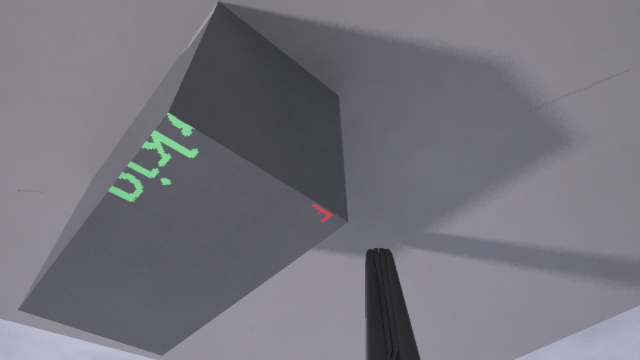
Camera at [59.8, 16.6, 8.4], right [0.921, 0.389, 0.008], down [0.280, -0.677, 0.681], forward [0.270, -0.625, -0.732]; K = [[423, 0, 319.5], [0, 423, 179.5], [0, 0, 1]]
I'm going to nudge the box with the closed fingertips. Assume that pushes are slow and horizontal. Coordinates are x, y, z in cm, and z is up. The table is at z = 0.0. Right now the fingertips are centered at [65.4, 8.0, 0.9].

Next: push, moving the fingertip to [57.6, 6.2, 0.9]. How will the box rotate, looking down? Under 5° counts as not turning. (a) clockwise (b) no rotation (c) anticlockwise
a
